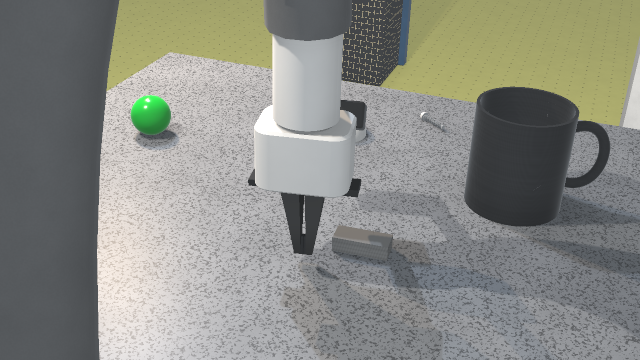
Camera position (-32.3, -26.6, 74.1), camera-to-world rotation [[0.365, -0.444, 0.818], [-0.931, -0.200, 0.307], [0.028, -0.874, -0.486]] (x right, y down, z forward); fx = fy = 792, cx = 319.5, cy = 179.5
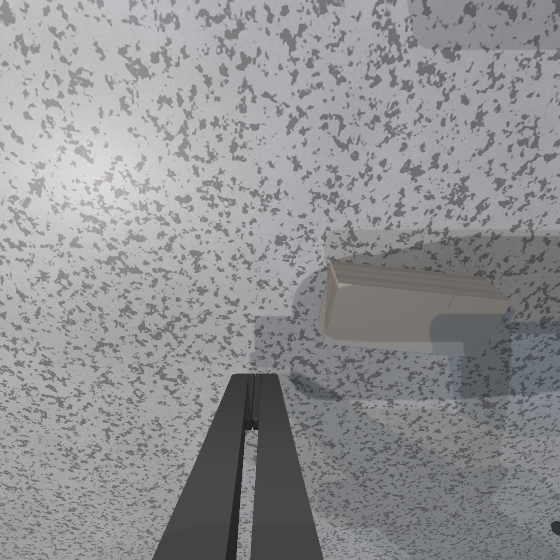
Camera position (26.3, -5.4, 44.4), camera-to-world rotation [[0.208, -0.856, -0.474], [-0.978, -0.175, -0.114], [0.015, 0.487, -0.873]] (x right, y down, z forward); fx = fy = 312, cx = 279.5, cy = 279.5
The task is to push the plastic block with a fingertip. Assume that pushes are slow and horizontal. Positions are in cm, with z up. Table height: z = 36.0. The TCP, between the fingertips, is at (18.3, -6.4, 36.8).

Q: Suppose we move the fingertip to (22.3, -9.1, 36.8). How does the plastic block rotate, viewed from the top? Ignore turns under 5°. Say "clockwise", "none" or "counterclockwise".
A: clockwise

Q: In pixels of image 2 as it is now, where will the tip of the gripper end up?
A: (373, 293)

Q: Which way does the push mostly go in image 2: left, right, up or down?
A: right

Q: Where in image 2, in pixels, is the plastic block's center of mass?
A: (405, 309)

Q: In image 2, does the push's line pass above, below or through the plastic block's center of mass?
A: Above it
